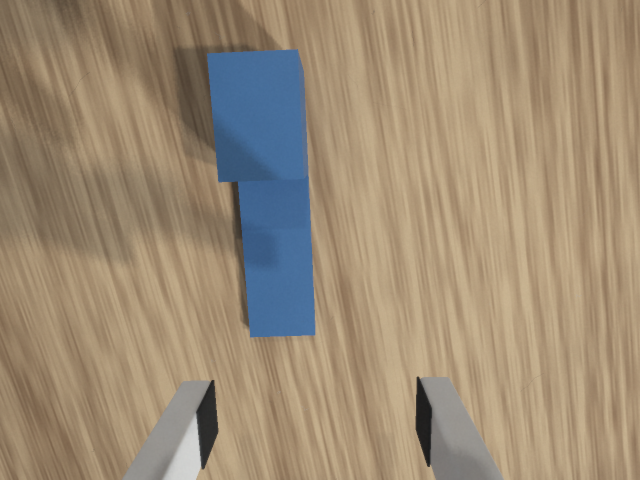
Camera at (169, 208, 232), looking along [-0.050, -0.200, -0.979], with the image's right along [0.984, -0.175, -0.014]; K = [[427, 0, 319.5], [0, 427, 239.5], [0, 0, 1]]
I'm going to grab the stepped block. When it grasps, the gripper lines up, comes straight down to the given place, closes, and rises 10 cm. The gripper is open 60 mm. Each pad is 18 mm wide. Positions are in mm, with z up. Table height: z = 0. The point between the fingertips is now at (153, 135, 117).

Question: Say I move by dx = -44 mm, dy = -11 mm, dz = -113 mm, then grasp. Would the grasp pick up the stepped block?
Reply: No

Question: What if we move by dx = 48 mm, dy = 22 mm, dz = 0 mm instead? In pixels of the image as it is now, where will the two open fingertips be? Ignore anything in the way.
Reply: (362, 312) and (574, 308)

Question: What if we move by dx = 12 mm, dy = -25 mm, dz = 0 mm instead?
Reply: (272, 469) and (466, 467)
